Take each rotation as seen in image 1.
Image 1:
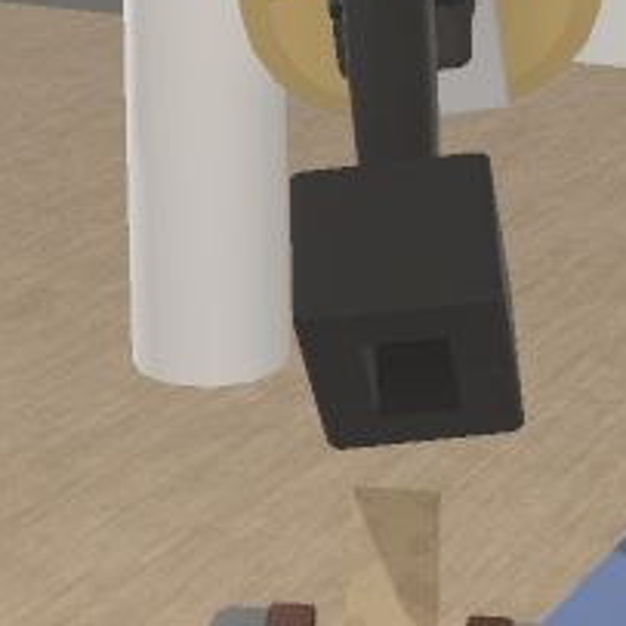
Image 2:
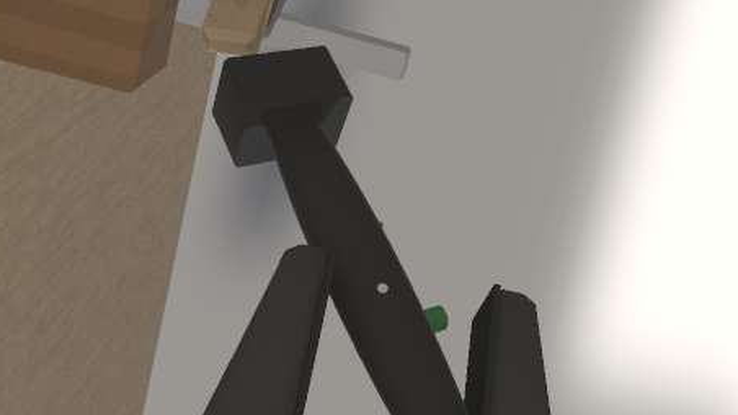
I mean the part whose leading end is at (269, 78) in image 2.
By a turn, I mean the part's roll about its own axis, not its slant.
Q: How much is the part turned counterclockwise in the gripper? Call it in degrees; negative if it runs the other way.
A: 0

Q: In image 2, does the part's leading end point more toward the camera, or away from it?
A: Away
